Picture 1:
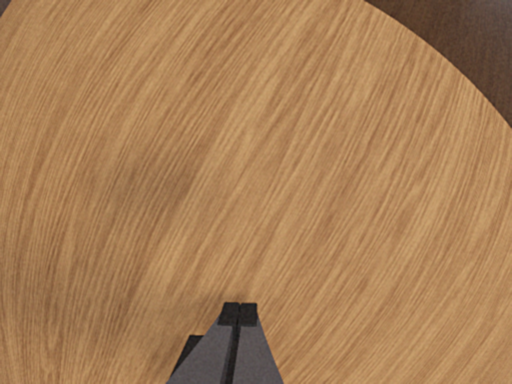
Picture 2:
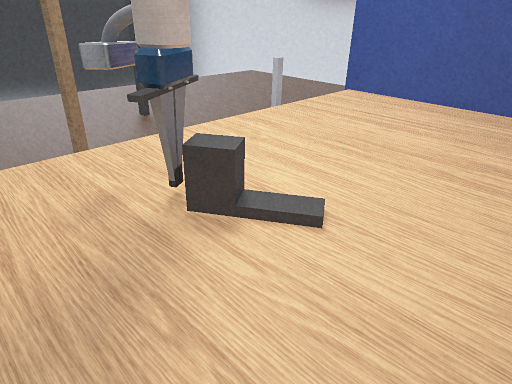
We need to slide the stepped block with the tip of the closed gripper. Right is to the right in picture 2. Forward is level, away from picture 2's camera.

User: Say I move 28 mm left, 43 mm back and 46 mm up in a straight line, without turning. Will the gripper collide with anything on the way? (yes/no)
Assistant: no
